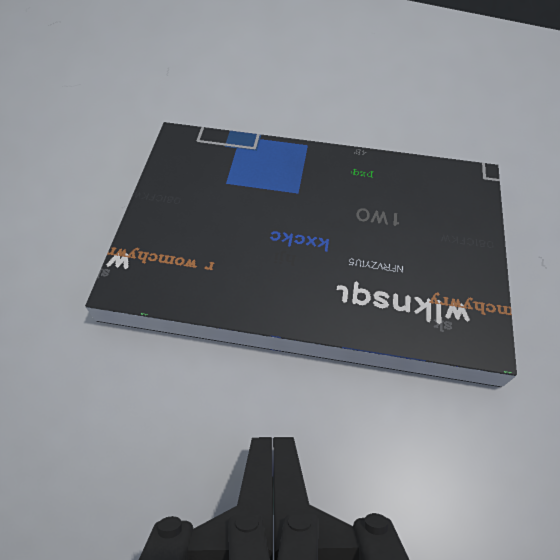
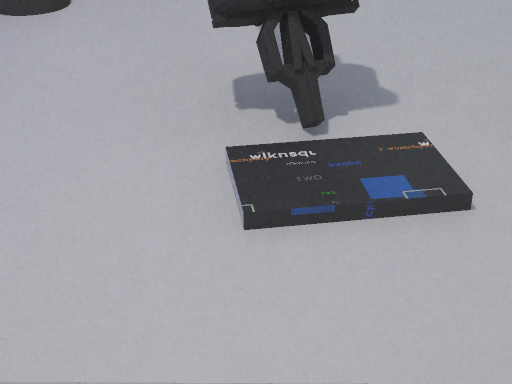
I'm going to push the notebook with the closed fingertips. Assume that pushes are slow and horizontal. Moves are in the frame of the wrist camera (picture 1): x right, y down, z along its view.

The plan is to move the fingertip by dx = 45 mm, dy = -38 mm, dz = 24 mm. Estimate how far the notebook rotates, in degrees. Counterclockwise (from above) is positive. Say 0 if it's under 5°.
16

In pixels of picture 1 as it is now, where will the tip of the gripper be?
(410, 322)
